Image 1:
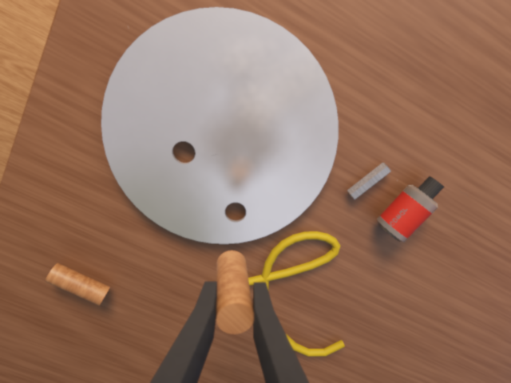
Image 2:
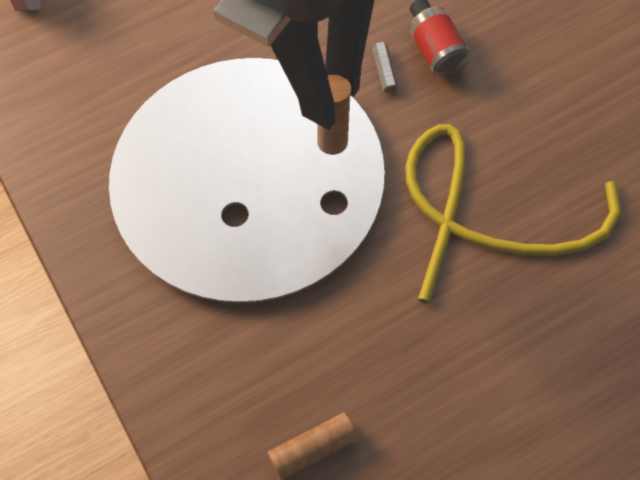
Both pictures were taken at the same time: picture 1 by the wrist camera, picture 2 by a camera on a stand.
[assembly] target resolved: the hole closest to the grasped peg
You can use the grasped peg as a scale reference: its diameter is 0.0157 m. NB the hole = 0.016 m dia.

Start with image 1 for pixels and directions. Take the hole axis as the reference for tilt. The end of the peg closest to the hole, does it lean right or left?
It leans left.
